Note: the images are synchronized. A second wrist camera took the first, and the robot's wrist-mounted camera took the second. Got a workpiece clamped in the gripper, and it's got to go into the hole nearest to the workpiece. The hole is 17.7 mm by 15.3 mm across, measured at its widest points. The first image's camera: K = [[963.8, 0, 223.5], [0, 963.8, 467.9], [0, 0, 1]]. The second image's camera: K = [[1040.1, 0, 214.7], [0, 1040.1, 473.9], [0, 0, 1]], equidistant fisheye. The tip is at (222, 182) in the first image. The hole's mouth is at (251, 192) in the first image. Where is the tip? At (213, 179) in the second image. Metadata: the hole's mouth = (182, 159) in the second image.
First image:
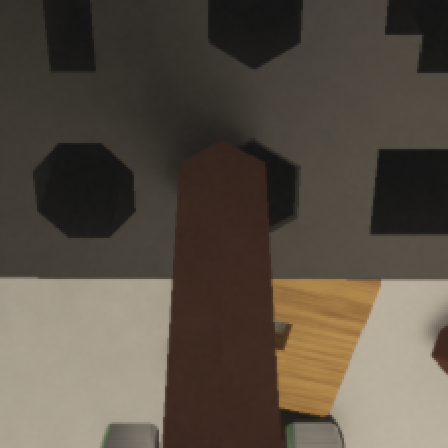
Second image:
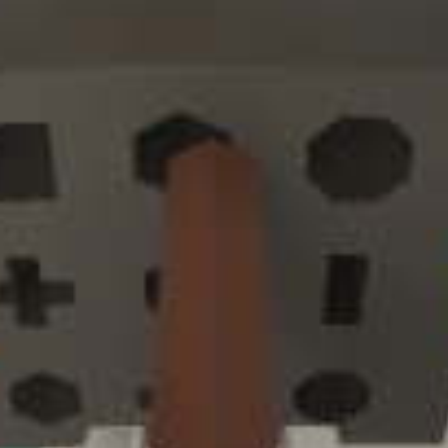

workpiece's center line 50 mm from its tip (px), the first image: (221, 372)
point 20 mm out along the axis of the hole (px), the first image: (253, 245)
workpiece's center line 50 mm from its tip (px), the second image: (213, 376)
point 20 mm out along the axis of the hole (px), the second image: (179, 234)
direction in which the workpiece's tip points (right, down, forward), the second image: [0.00, -0.72, 0.70]
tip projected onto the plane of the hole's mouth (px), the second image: (213, 172)
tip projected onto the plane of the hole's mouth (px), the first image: (222, 177)

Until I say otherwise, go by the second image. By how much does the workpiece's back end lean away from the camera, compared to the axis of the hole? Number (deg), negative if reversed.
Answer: -6

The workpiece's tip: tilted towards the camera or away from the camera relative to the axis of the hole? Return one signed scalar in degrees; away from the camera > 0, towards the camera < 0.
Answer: +6

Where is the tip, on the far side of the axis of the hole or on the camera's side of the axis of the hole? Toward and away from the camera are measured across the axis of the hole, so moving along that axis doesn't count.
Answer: far side

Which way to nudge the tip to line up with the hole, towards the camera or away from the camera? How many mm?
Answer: towards, 2.6 mm

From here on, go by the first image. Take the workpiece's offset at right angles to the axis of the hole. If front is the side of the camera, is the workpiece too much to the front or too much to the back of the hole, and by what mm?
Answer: Too much to the front, 2.8 mm.

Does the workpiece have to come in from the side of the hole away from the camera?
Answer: No

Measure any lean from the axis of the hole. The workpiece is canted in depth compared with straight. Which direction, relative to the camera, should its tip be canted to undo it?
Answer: Away from the camera

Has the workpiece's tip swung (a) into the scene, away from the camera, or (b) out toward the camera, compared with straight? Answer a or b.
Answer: b
